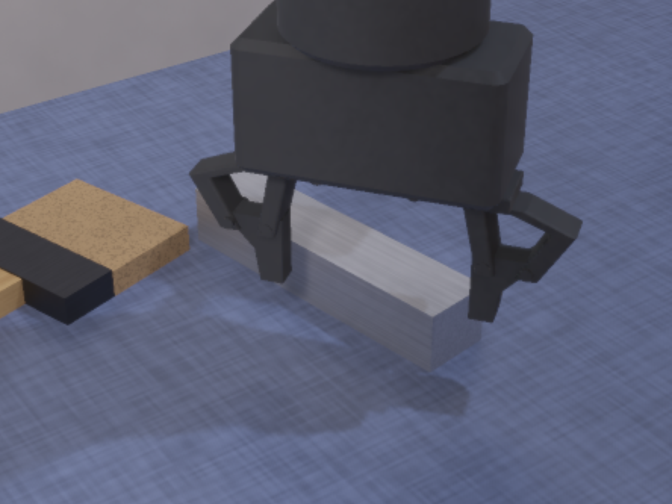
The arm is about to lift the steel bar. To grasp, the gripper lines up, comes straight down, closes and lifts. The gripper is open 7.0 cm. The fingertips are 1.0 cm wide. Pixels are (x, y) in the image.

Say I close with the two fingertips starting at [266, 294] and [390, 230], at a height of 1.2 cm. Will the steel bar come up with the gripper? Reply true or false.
true
